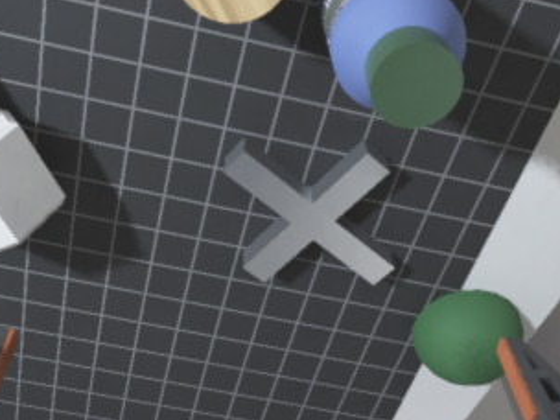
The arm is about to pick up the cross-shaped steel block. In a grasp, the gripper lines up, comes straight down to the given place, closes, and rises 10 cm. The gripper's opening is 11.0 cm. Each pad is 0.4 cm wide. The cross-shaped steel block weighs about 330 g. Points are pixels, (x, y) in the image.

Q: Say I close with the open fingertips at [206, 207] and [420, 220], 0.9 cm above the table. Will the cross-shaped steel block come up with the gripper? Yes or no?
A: Yes
